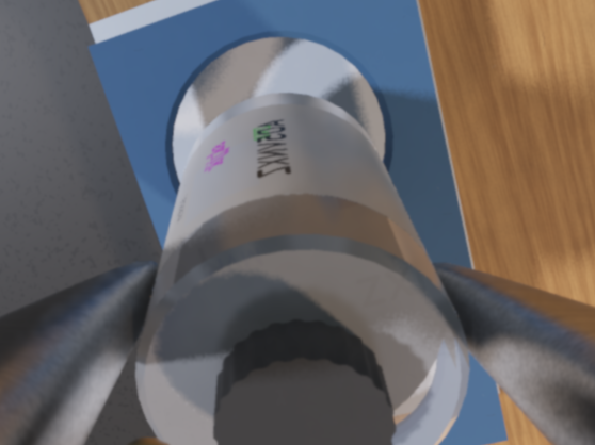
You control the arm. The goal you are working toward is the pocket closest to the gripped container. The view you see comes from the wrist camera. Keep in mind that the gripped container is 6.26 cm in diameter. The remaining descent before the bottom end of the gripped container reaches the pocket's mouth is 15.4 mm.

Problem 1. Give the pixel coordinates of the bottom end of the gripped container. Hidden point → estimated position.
(281, 190)

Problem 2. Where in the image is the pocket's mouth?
(277, 150)

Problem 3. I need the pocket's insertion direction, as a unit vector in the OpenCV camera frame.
[0.10, -0.38, 0.92]

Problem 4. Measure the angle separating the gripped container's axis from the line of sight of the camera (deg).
21°

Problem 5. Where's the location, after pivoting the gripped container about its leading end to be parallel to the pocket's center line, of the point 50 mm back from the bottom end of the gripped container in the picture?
(282, 240)

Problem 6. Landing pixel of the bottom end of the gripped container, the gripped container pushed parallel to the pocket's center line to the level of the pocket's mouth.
(280, 178)

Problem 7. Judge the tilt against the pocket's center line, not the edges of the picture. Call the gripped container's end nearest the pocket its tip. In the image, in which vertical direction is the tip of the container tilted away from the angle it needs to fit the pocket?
Up

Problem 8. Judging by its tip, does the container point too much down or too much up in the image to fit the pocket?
up

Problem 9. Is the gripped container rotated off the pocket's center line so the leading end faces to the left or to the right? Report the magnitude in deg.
left, 2°

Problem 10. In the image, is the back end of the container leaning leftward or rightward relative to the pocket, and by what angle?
Rightward, 2°

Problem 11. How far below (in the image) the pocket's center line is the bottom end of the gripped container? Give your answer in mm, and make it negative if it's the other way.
9
